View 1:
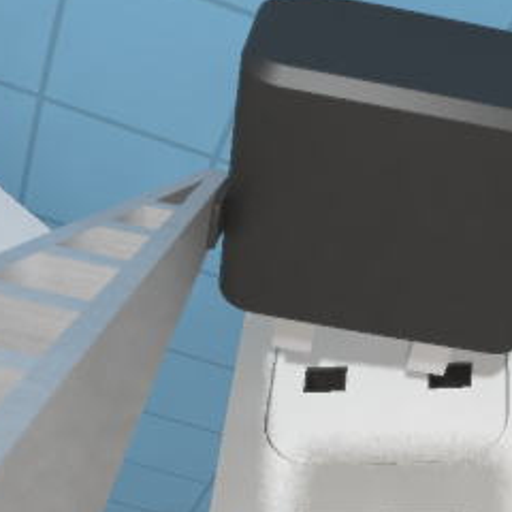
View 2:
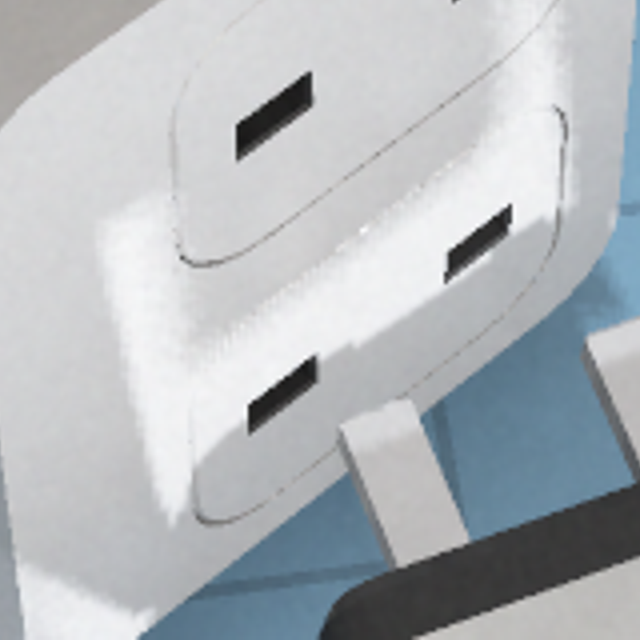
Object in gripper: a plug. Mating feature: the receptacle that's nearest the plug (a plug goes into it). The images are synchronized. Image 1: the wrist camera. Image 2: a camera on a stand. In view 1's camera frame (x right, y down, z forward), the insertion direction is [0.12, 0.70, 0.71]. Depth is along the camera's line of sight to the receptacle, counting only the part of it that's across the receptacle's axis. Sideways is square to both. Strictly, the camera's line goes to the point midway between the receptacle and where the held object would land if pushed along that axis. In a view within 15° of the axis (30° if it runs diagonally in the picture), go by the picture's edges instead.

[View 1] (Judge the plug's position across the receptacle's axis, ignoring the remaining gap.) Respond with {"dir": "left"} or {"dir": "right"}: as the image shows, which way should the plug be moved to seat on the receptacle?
{"dir": "right"}
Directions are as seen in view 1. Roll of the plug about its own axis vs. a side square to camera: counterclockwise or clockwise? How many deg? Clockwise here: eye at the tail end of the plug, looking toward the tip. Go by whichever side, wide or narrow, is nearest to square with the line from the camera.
Counterclockwise, 5 deg
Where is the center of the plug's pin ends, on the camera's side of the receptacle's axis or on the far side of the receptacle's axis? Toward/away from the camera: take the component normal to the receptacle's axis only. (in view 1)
Camera's side
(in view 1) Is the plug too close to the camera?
Yes.
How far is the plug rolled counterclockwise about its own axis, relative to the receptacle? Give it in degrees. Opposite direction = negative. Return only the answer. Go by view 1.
0
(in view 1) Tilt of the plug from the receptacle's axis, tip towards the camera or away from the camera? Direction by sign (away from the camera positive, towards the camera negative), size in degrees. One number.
-1
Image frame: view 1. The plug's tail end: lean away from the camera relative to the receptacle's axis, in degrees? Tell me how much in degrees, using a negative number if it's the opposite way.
1
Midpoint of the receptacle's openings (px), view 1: (386, 377)
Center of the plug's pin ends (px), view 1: (358, 354)
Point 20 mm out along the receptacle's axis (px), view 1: (365, 309)
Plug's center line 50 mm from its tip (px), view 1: (418, 105)
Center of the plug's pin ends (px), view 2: (493, 372)
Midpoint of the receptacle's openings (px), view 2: (381, 317)
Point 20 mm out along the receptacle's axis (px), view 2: (542, 477)
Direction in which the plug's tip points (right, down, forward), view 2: [-0.37, -0.81, 0.46]
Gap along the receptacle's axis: 11.1 mm
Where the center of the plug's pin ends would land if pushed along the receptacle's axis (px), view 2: (405, 285)
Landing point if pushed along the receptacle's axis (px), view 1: (370, 389)
